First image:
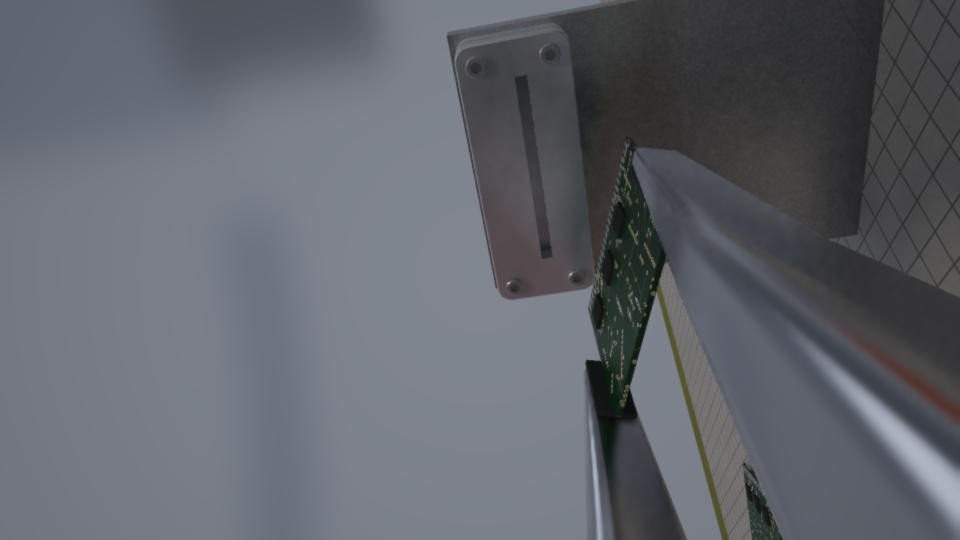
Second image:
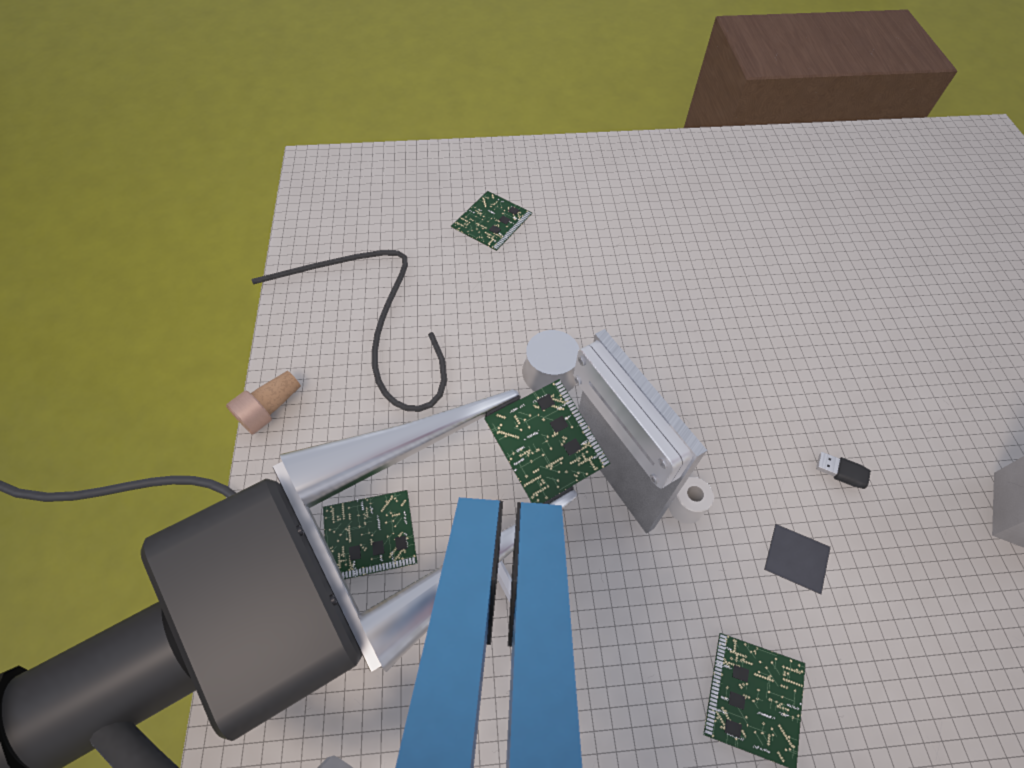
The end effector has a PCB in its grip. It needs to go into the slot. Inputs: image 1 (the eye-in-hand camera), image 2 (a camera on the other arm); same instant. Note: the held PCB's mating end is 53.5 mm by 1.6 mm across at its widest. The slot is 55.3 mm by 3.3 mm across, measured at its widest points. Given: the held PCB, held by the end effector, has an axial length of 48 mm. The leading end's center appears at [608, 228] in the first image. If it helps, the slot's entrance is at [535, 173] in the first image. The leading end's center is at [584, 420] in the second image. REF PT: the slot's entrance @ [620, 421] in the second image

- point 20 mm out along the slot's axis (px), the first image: [540, 202]
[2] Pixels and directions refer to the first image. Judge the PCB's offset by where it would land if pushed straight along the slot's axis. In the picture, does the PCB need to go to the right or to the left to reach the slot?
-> It needs to go to the left.
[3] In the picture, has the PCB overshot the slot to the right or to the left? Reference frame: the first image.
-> It has overshot to the right.
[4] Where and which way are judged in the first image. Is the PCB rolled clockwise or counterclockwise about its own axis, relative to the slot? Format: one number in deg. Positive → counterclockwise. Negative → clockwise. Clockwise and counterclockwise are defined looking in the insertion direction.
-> -16.1
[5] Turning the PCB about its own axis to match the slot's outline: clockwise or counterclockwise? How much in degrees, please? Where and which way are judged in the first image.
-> 16.1° counterclockwise
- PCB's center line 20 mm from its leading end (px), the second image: [553, 437]
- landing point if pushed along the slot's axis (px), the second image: [596, 414]
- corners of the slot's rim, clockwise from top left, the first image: [514, 77], [527, 74], [552, 257], [541, 259]
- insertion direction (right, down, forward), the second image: [0.86, -0.44, 0.28]
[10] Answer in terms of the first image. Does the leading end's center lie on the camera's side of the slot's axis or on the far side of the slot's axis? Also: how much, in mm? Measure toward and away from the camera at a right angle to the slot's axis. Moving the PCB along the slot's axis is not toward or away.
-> 19 mm to the far side
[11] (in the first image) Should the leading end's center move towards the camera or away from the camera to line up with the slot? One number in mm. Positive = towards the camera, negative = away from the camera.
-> 19
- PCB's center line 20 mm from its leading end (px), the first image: [620, 263]
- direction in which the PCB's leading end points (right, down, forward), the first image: [0.01, -0.49, 0.87]
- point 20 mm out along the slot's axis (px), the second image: [588, 439]
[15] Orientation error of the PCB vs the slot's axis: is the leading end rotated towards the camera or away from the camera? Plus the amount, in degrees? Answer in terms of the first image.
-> 0.0°
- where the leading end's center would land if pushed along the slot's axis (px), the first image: [603, 216]
